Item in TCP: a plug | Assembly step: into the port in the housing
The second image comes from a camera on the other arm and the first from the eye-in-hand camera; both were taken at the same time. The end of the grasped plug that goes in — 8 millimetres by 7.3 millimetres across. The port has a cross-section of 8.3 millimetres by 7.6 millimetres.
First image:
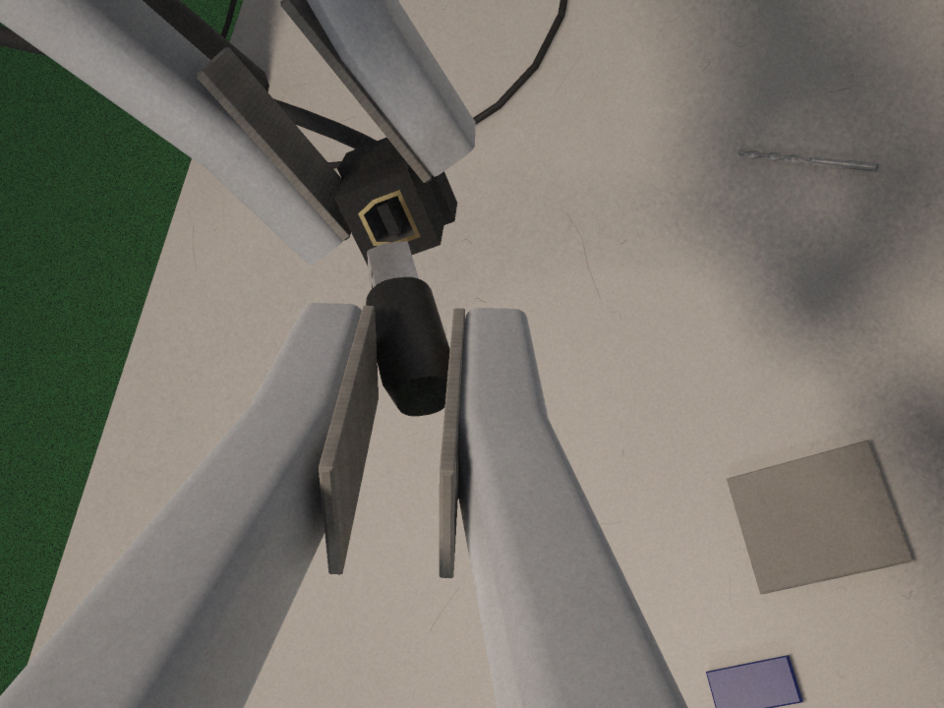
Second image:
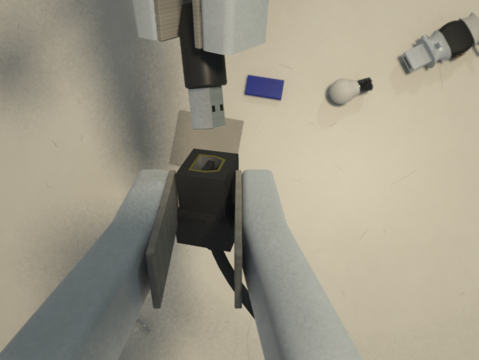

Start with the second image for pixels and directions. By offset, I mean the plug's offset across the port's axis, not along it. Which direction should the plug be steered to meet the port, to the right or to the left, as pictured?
It should be steered to the left.

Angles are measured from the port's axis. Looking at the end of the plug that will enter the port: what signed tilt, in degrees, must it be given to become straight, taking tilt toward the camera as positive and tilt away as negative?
-20.9°

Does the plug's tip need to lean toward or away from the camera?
It needs to lean away from the camera.

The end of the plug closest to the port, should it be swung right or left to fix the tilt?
It should be swung left.

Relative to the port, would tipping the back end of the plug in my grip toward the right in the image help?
Yes

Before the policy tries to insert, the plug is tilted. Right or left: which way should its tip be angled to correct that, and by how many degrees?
Left, 2.3 degrees

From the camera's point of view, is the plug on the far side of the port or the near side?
The far side
